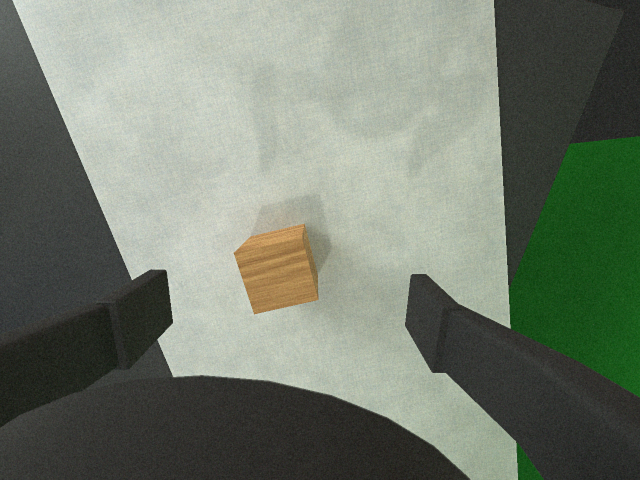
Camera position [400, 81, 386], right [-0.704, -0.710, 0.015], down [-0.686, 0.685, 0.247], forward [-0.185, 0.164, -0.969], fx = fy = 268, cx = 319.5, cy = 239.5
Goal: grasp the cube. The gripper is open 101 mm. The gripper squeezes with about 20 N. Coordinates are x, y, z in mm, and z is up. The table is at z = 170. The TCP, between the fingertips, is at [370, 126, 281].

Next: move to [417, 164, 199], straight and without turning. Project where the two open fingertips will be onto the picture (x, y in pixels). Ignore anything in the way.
[144, 236] and [287, 239]

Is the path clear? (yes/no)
no
